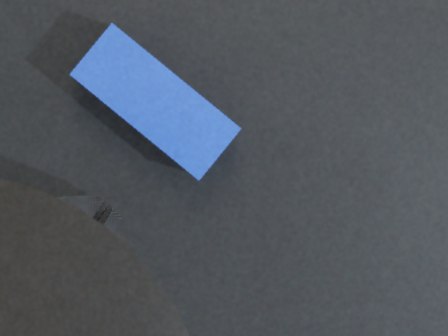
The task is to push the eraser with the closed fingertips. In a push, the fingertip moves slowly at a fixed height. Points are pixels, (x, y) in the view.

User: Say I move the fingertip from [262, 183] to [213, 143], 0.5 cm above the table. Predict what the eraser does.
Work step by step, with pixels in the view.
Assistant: In the view, it goes mostly left.
The center of mass is at [156, 101].
The push's line passes through the center of mass.
Pushing left, through the center of mass, slides it with almost no turn.
Answer: It slides along with almost no turn.
